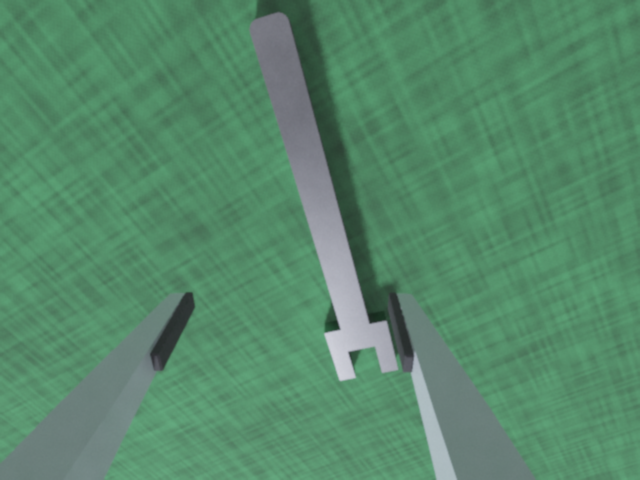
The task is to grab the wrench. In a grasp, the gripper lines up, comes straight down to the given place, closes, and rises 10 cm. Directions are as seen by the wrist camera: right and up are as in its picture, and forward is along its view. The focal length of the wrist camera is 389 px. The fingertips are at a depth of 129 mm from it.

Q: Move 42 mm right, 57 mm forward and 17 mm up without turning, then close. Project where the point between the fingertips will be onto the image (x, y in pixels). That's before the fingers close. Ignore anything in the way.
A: [388, 245]

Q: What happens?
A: A finger hits the wrench on the way in.

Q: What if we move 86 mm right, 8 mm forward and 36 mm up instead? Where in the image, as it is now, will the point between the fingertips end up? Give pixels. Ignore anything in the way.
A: [539, 194]

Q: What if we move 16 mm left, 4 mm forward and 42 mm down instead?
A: [245, 420]

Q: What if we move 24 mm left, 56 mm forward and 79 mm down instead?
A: [248, 448]

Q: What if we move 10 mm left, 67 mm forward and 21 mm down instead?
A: [281, 320]

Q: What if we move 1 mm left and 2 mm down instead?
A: [287, 305]

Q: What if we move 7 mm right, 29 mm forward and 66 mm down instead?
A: [314, 450]

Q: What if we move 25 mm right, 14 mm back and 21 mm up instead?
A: [372, 234]

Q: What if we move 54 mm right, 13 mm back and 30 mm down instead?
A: [469, 408]
